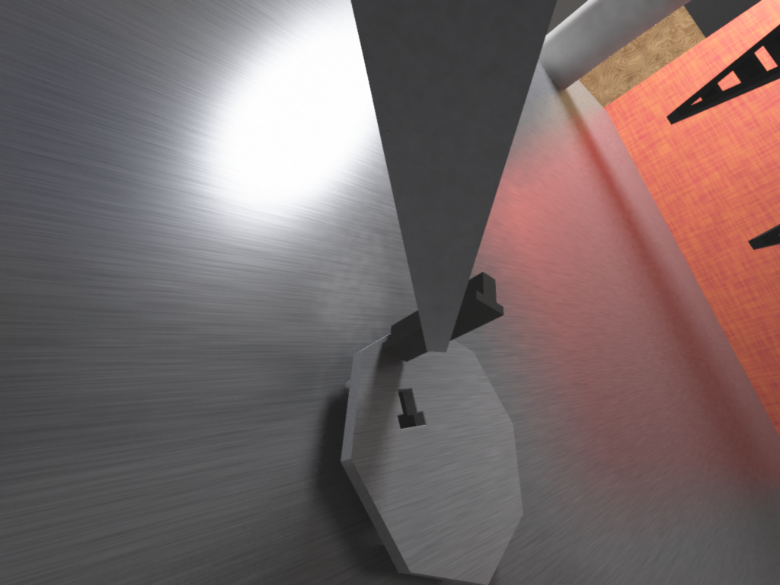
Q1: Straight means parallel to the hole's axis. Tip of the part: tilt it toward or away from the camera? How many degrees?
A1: Toward, 5°

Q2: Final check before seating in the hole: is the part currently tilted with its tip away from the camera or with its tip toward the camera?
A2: It is tilted with its tip 5° away from the camera.

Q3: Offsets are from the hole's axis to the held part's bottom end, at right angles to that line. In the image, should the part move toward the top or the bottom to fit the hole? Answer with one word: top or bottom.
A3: bottom

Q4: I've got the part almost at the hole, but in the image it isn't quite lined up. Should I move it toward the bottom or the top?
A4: bottom

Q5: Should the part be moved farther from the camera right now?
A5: No

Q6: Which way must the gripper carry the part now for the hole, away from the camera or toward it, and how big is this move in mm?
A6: Toward the camera, 4.8 mm.

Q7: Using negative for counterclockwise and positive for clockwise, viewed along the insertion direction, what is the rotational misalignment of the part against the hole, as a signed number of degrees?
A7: +24°

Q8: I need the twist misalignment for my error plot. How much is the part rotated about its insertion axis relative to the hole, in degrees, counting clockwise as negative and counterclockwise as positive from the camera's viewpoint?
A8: -24°
